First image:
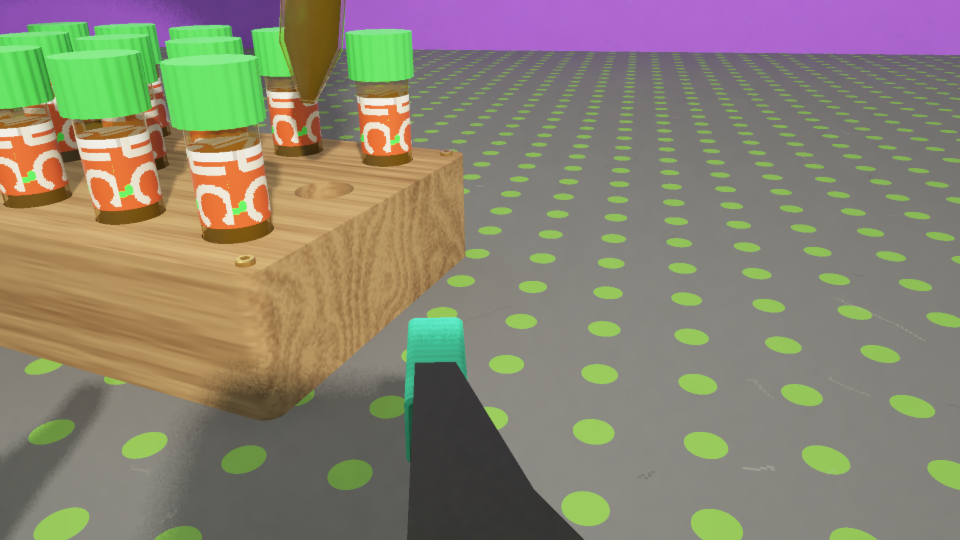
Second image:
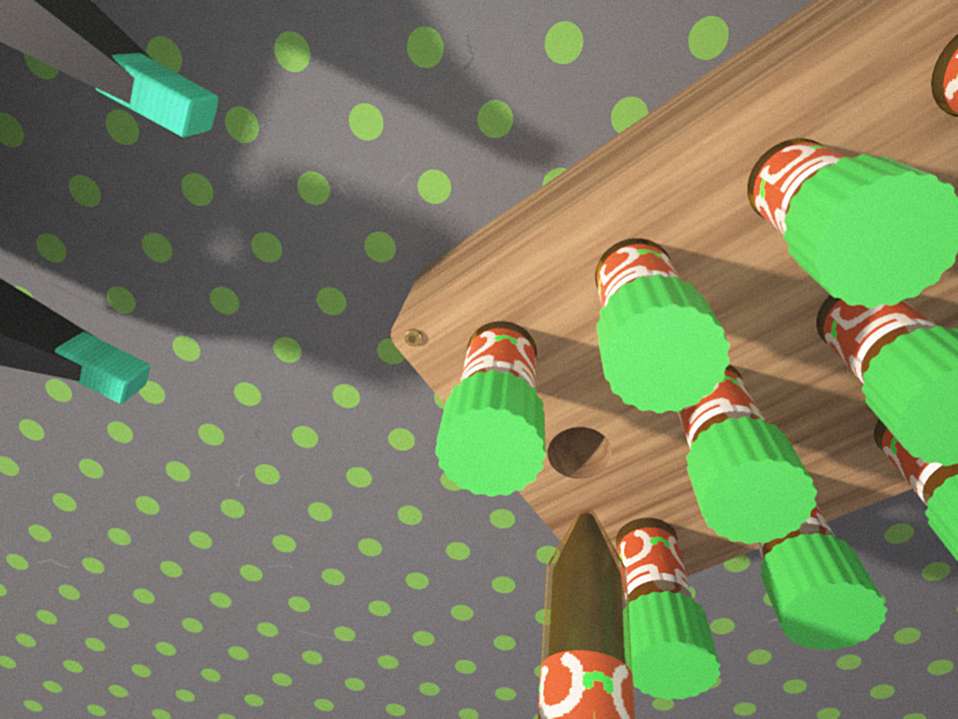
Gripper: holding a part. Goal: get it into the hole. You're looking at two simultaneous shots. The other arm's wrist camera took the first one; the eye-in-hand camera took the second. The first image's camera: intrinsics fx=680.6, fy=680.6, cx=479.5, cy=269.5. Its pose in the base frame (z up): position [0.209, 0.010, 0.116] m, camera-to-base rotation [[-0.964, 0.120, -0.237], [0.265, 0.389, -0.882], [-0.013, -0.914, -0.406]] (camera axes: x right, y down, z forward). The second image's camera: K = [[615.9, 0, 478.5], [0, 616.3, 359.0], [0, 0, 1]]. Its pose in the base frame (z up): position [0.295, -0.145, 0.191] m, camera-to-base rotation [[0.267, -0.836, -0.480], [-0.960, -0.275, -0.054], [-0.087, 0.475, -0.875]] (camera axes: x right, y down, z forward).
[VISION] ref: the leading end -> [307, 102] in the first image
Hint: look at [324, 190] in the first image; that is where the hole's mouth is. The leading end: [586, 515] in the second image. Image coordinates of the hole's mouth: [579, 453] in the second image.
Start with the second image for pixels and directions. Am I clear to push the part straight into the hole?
Not yet. Swing the part's rear end 4 degrees to the right and 8 degrees toward the viewer, pivoting on its leading end. Move the part 1.8 mm away from the viewer. Then push it straight in.
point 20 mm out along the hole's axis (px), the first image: [316, 121]
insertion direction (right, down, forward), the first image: [0.01, 0.91, 0.41]
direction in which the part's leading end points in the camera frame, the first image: [-0.15, 0.92, 0.37]
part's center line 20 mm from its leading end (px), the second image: [586, 594]
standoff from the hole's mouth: 25.5 mm
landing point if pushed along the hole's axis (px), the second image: [580, 447]
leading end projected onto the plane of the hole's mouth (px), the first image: [318, 191]
